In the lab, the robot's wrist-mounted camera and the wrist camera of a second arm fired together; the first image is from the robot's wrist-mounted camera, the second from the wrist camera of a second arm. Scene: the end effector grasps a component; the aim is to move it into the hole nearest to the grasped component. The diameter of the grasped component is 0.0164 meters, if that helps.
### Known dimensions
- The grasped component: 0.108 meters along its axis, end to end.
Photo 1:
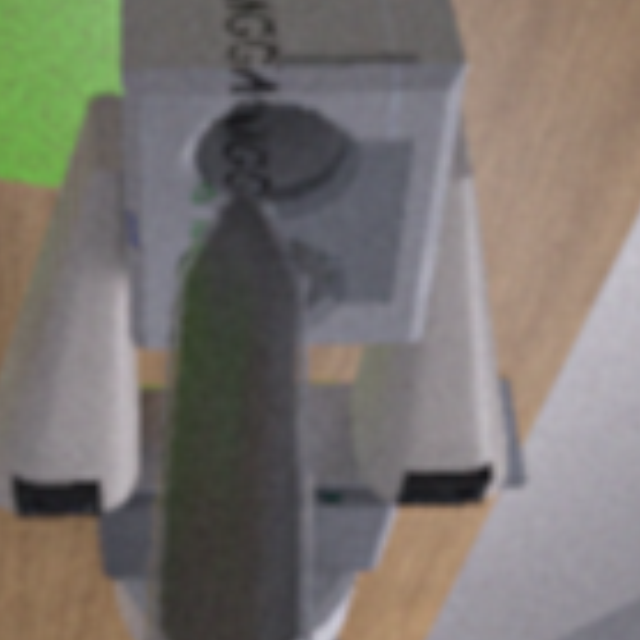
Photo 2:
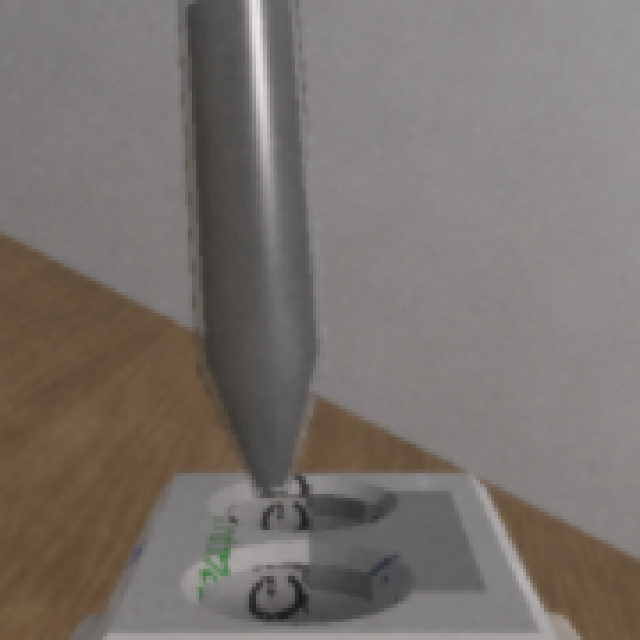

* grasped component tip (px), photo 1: (242, 200)
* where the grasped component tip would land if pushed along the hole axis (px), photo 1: (241, 188)
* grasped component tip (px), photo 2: (271, 493)
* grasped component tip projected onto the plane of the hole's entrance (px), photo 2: (271, 512)
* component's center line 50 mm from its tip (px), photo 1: (231, 531)

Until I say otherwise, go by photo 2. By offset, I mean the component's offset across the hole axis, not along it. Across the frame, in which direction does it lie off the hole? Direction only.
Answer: left

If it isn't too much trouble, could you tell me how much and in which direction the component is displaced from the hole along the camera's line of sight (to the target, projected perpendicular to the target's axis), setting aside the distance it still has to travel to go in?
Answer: 4.6 mm toward the camera

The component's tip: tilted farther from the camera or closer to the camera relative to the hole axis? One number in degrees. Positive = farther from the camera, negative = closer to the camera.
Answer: -7

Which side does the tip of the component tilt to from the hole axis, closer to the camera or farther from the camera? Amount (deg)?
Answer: closer, 7°
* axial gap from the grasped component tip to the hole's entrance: 2.1 mm
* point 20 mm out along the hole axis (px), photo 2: (303, 332)
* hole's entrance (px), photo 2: (303, 501)
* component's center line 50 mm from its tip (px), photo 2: (243, 81)
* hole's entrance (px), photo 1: (270, 164)

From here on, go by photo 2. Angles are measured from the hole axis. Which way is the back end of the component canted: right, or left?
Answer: It's canted left.
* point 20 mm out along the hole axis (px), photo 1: (283, 289)
